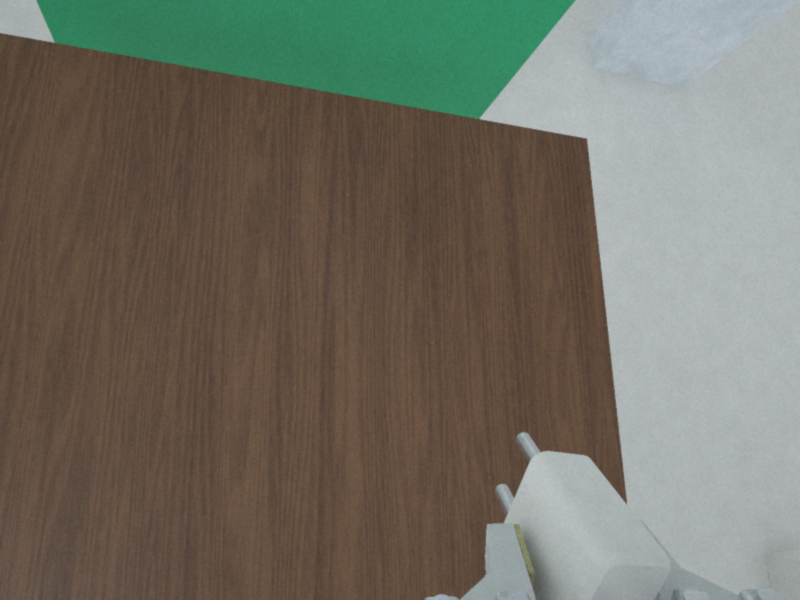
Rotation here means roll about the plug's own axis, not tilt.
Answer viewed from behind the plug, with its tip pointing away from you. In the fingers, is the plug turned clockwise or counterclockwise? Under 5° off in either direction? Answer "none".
Clockwise

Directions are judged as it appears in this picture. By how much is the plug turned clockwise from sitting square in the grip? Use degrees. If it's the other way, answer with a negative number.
+16
